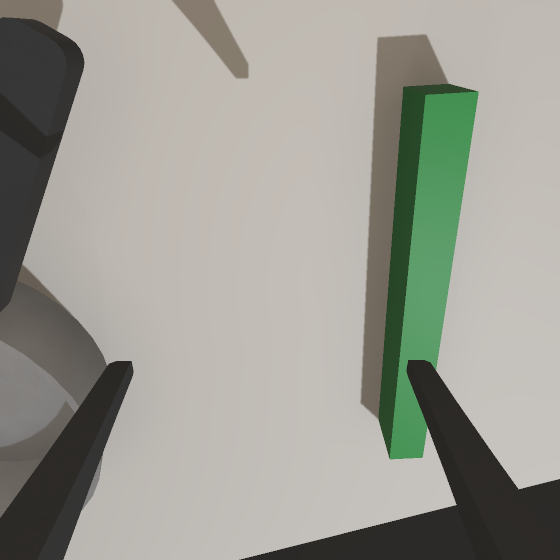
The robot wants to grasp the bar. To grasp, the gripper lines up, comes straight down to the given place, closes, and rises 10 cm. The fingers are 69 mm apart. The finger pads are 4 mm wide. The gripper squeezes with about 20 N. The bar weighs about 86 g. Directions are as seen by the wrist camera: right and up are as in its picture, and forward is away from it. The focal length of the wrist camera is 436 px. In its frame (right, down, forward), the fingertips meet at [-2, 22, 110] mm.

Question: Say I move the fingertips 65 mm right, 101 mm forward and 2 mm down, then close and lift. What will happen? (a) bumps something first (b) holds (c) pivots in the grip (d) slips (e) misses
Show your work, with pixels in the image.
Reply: Open fingertips: [339, 328] and [481, 328]
Their height above the table: 16 mm
Way in: clear.
The fingers overlap it by 13 mm from their tips.
Width at the pads: 17 mm
Once gripped, the pads press on it head-on.
Weight: about 86 g
Center of mass: [414, 301], 15 mm horizontally from the middle of where it's gripped
The pads can hold that.
Answer: b

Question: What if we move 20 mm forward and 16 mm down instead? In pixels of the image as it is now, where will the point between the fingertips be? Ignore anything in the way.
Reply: [272, 404]

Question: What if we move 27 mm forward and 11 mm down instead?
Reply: [272, 383]
